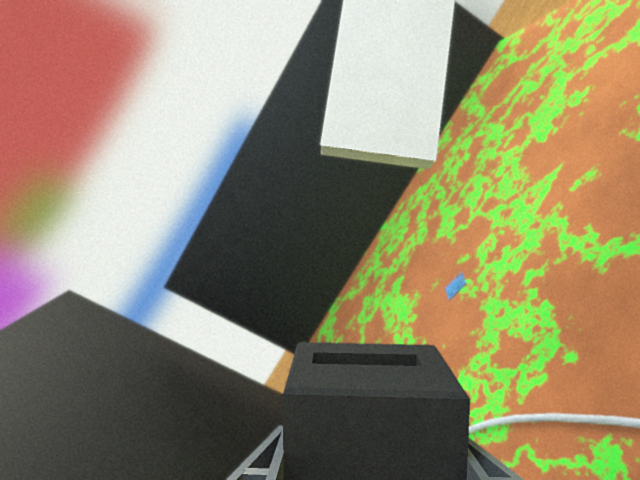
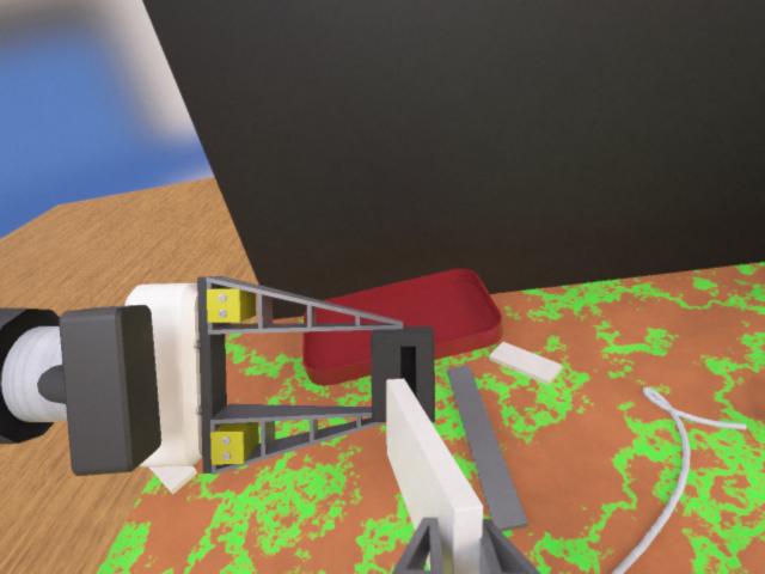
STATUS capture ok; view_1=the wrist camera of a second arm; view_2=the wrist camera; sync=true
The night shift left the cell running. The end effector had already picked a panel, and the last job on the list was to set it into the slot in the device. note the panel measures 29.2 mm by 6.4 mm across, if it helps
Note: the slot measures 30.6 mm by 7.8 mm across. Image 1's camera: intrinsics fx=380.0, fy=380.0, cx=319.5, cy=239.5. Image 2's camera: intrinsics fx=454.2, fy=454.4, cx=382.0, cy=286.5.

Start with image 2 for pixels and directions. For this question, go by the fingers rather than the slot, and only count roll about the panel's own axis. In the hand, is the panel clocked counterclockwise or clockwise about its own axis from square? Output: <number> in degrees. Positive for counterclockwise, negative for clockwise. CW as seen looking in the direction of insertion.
-1
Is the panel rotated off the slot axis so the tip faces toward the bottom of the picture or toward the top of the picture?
up
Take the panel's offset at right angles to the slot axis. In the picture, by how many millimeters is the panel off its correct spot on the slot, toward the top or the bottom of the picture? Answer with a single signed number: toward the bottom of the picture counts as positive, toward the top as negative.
+1.6 mm
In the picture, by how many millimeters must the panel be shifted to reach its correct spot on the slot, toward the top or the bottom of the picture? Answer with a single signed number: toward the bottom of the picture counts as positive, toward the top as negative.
-1.6 mm
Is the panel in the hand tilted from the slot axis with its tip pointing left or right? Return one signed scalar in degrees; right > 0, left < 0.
-14
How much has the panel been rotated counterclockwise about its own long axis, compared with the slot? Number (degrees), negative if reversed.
0
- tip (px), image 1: (376, 157)
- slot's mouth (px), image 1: (365, 359)
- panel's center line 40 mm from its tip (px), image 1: (395, 18)
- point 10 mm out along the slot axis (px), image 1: (366, 325)
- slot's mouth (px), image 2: (408, 376)
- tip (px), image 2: (395, 416)
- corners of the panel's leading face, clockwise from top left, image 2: (386, 379), (403, 378), (403, 451), (386, 452)
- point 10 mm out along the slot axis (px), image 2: (408, 381)
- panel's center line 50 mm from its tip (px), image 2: (434, 499)
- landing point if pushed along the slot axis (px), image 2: (399, 379)
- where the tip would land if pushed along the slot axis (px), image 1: (372, 366)
